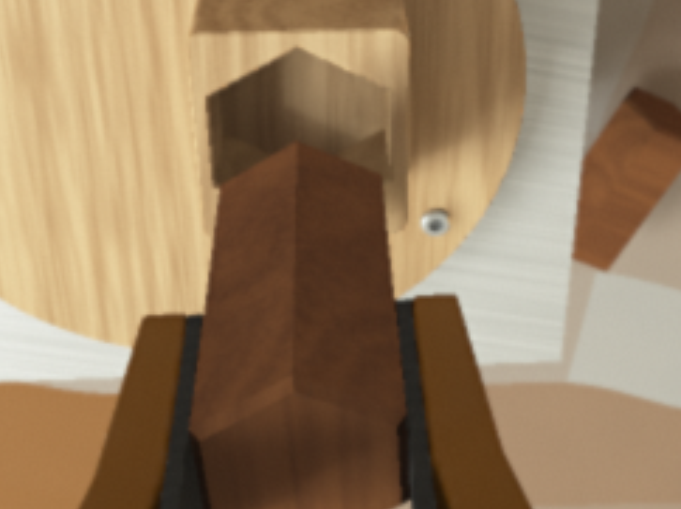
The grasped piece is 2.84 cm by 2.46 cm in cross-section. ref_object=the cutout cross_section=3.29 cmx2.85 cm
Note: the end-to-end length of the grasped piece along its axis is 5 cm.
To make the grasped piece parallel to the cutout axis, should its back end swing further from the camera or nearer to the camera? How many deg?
0.0°

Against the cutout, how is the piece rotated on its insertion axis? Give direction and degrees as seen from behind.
Anticlockwise 2.8°

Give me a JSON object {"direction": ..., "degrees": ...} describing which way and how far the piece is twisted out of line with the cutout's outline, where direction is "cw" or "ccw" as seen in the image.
{"direction": "ccw", "degrees": 2.8}

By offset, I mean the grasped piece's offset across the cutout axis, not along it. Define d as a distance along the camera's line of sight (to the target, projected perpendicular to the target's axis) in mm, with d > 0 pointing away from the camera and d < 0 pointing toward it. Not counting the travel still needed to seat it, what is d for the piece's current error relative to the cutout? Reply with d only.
7.3

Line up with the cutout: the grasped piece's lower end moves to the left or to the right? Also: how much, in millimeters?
left, 0.5 mm
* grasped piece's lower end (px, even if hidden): (304, 213)
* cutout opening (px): (301, 139)
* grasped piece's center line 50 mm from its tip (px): (303, 473)
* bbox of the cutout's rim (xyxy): [209, 54, 391, 218]
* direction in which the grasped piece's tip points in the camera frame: [-0.05, -0.46, 0.88]
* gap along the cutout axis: 9.8 mm
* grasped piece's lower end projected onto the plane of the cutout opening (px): (304, 177)
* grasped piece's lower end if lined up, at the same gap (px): (301, 174)
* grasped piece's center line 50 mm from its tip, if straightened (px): (303, 473)
